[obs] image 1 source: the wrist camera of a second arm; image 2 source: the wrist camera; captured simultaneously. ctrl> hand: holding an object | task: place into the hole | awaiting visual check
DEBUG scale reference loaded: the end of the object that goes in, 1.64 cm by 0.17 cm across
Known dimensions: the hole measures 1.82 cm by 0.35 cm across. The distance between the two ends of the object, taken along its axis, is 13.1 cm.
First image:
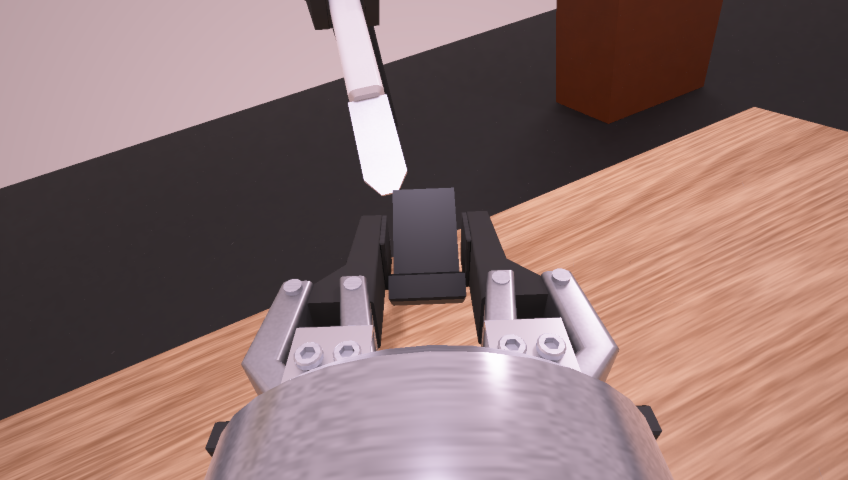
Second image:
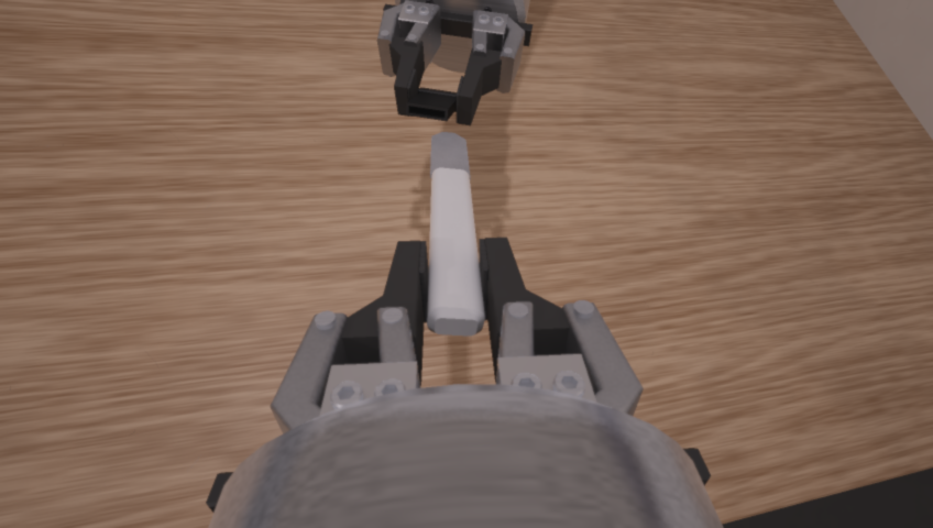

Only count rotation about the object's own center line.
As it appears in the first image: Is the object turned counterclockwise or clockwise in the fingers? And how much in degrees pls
counterclockwise, 8 degrees
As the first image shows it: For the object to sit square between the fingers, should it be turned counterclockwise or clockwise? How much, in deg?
clockwise, 8 degrees
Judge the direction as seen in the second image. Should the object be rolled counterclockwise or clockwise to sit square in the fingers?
counterclockwise
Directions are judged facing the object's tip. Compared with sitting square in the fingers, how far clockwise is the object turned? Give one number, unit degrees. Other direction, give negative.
-8
